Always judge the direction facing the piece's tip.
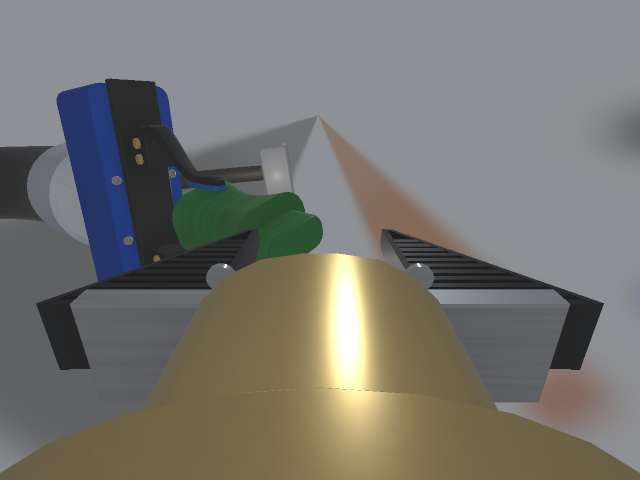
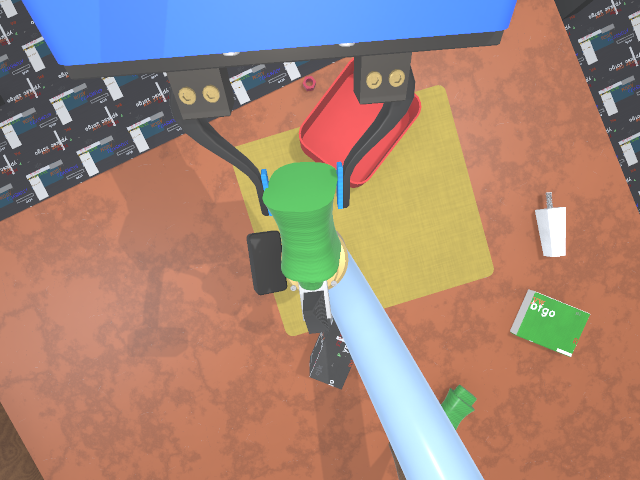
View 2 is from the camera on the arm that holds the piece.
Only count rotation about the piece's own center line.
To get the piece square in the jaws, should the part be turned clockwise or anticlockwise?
Clockwise
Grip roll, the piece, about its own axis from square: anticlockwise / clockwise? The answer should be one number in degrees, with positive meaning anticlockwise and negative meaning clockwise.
14.0
